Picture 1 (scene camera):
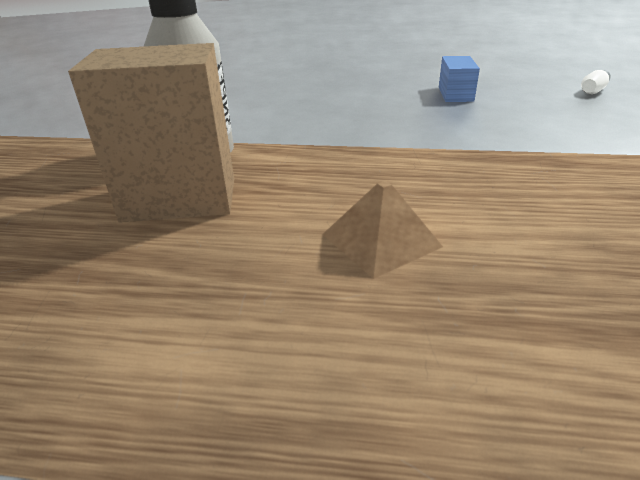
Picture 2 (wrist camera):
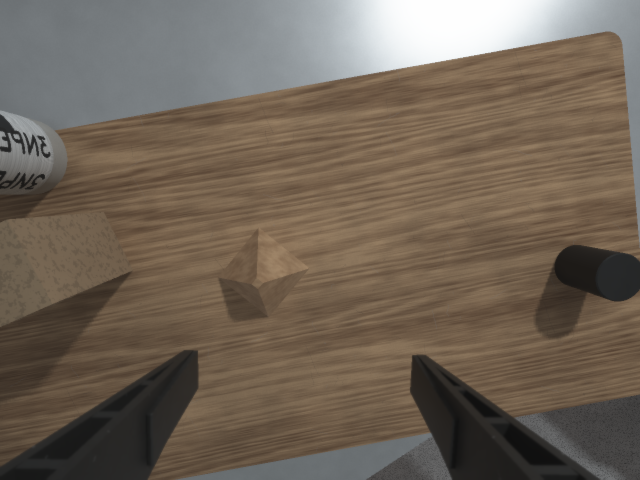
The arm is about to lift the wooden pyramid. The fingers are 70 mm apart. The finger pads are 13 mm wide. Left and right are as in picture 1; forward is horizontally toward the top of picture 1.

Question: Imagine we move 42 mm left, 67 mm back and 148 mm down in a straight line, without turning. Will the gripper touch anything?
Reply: No
